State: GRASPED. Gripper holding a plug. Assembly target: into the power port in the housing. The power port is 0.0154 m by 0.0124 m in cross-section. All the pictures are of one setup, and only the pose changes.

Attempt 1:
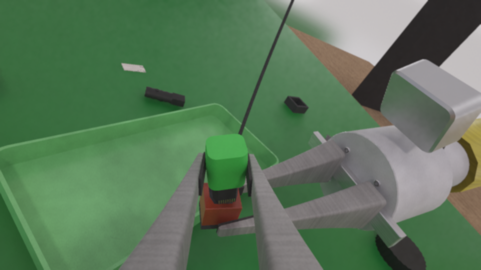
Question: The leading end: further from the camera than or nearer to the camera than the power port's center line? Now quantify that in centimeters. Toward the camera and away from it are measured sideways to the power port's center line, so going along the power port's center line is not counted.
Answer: 0.0 cm

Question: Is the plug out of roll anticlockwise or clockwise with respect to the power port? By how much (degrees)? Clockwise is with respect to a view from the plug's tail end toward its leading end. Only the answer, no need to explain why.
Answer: Anticlockwise, 2°

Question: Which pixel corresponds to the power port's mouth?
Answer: (222,194)

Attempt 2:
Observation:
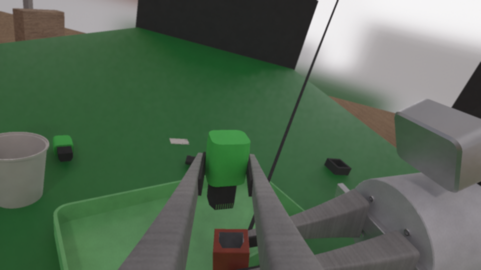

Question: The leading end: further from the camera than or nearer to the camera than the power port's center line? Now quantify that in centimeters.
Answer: Nearer, 0.1 cm

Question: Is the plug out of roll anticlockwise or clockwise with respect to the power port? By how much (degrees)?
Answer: Anticlockwise, 15°

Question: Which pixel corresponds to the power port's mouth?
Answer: (231,239)

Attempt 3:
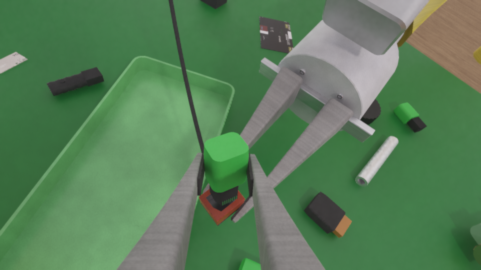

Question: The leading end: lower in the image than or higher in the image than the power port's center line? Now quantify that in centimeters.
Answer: Higher, 0.1 cm

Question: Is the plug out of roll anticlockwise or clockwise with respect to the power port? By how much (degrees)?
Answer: Clockwise, 11°

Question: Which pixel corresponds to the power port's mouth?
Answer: (221,197)

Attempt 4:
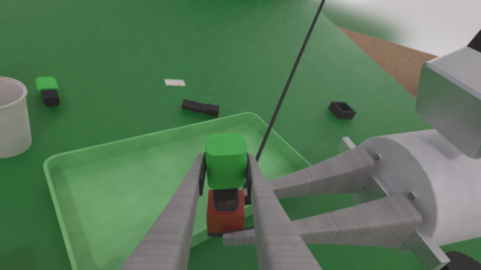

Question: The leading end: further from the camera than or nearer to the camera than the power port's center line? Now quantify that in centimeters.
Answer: Further, 0.2 cm

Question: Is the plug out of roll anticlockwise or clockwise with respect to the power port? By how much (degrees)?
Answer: Anticlockwise, 6°

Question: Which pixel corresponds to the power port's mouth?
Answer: (226,202)

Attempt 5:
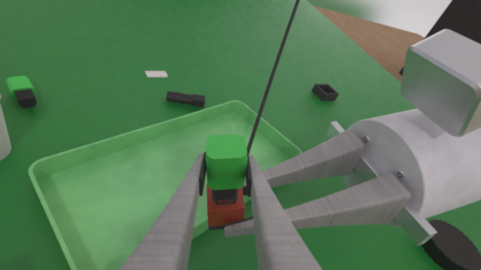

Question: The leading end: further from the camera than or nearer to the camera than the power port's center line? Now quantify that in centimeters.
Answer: 0.0 cm

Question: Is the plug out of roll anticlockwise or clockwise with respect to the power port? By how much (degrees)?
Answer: 0°

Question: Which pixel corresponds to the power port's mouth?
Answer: (225,195)

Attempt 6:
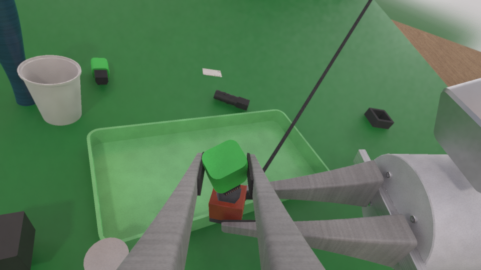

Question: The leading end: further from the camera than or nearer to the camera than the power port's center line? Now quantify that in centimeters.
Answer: 0.0 cm

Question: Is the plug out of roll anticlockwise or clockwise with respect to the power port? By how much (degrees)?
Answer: Anticlockwise, 39°

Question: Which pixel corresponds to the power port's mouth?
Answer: (228,194)

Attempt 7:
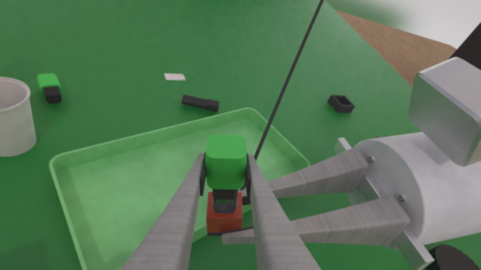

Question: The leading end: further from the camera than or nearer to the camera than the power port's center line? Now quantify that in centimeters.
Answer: 0.0 cm

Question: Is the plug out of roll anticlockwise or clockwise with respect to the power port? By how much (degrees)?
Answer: 0°

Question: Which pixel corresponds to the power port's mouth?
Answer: (224,204)

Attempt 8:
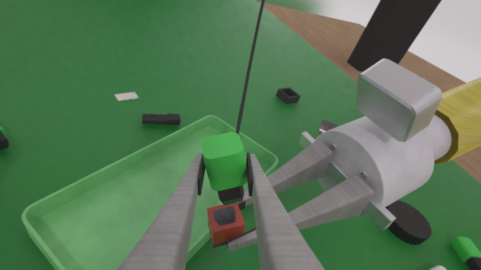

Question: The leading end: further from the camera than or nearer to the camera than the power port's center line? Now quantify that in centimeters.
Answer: Nearer, 0.3 cm

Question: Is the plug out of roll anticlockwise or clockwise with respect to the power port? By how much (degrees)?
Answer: Clockwise, 4°

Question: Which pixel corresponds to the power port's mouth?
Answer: (225,216)
